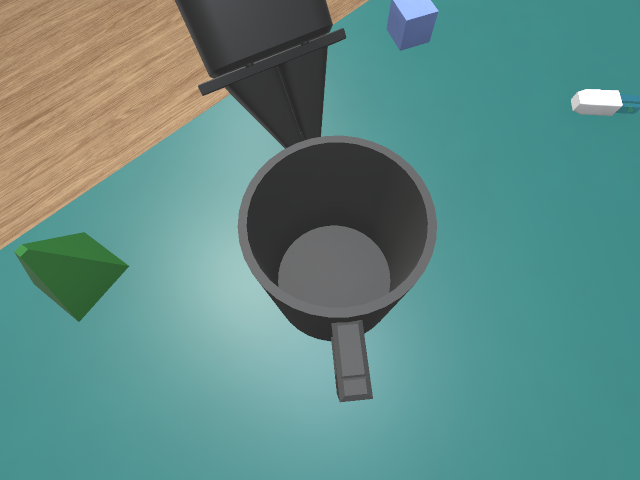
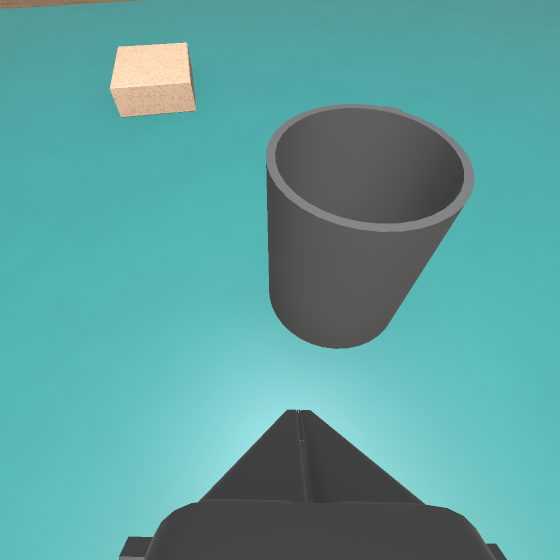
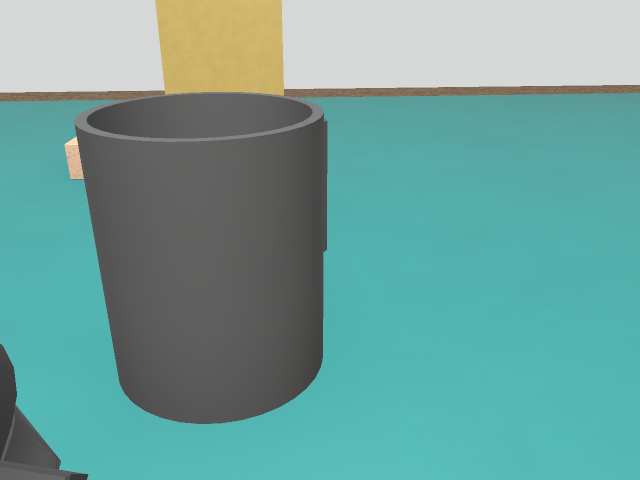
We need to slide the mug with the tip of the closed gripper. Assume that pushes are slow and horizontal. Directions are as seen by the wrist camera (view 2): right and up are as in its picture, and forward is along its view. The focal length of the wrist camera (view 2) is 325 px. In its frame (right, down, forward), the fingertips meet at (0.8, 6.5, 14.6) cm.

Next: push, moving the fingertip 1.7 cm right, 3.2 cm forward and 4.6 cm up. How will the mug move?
It slides along with almost no turn.

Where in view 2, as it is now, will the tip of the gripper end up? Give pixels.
(325, 315)

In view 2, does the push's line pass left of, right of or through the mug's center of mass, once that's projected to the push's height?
Through it
